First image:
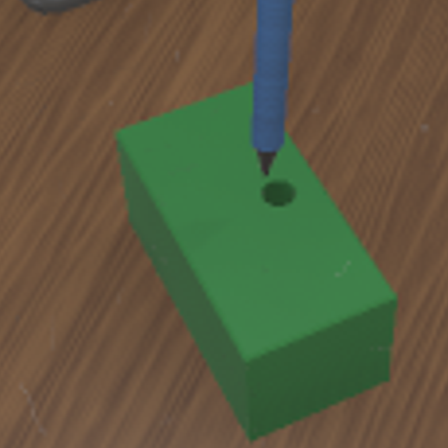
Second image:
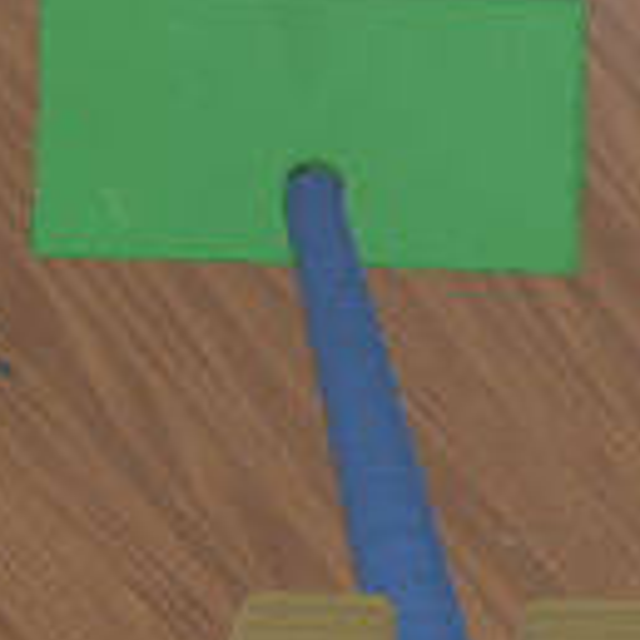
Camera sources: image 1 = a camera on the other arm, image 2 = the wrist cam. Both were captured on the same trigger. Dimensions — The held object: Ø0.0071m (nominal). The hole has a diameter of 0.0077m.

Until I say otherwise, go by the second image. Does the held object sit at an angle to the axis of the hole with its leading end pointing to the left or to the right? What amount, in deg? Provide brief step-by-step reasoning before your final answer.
Leading end at (304,174)
50 mm back along its center line: (346,346)
If it were straight, that would be at (256,265)
The difference has a component of 88.2 px to the right
At about 10.19 px/mm, that's 88.2 / 10.19 = 8.7 mm
Its rear end leans asin(8.7 / 50) = 10° that way, so its leading end points to the left
Final answer: left, 10°
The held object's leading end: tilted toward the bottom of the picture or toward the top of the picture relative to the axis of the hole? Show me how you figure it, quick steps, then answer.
Leading end at (304,174)
50 mm back along its center line: (346,346)
If it were straight, that would be at (256,265)
The difference has a component of 84.2 px toward the bottom of the picture
At about 10.19 px/mm, that's 84.2 / 10.19 = 8.3 mm
Its rear end leans asin(8.3 / 50) = 10° that way, so its leading end points toward the top of the picture
Final answer: up
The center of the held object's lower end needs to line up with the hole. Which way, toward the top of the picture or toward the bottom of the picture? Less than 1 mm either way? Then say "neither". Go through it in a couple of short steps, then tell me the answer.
Leading end at (304,174), hole at (313,189)
Gap along the axis ≈ 8.0 mm
Pushed straight in, it lands at (310,163)
Its miss has a component of 26.4 px toward the top of the picture
Scale that way ≈ 7.66 px/mm
Offset = 26.4 / 7.66 = 3.4 mm
Final answer: down
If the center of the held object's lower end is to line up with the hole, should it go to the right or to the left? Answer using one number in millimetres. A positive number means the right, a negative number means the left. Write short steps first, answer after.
Leading end at (304,174), hole at (313,189)
Gap along the axis ≈ 8.0 mm
Pushed straight in, it lands at (310,163)
Its miss has a component of 2.7 px to the left
Scale that way ≈ 7.66 px/mm
Offset = 2.7 / 7.66 = 0.4 mm
Final answer: 0.4
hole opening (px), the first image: (278,192)
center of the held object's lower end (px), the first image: (265,176)
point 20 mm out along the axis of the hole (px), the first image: (277,132)
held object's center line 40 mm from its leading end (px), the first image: (274,16)
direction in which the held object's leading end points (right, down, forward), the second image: [-0.16, -0.17, 0.97]
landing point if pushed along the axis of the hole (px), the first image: (266,198)
